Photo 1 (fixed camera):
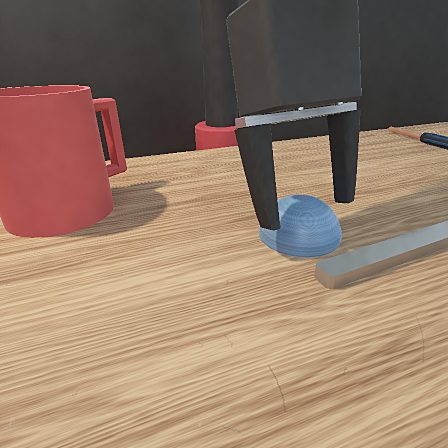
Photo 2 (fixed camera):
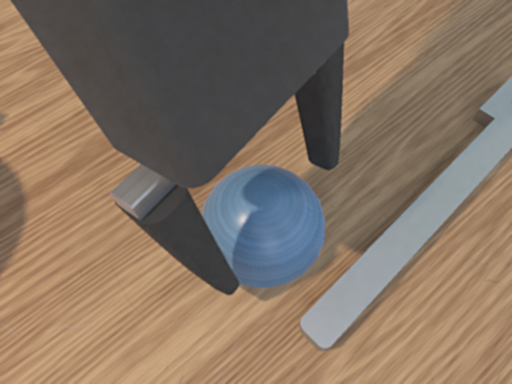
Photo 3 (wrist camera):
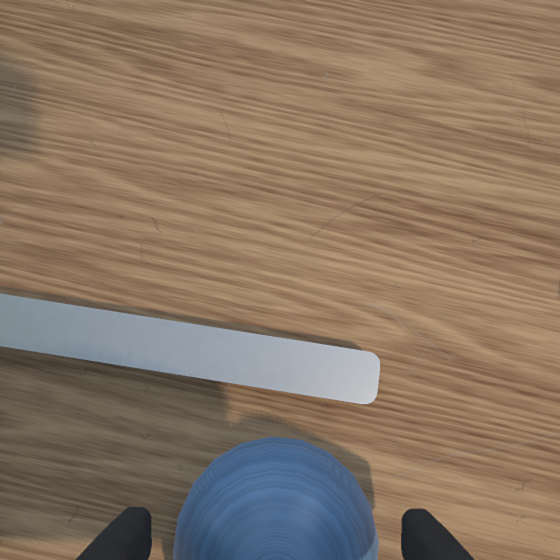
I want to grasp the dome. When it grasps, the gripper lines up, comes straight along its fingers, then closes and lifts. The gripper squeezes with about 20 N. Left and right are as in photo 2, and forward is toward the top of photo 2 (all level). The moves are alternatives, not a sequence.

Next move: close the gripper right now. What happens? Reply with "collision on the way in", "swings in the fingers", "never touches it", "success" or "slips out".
slips out

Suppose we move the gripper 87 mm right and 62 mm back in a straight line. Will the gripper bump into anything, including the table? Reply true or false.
false

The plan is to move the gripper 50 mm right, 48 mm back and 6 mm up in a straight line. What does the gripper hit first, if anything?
Nothing

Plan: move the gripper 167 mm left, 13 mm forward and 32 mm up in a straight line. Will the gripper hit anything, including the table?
Yes.

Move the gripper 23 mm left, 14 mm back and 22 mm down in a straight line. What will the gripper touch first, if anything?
The dome
